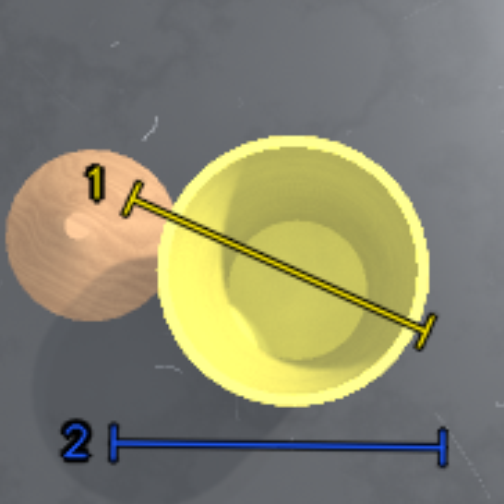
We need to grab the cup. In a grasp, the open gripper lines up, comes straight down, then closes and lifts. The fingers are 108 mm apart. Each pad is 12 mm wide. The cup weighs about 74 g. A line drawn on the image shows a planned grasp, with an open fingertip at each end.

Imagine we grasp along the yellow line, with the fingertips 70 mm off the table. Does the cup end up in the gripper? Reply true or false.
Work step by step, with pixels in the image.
Open fingertips: [132, 198] and [425, 331]
Way in: clear.
The fingers overlap it by 20 mm from their tips.
Width at the pads: 84 mm
Once gripped, the pads press on it about 10° from head-on.
Weight: about 74 g
Center of mass: [295, 282], 4 mm horizontally from the middle of where it's gripped
The pads can hold that.
Answer: true
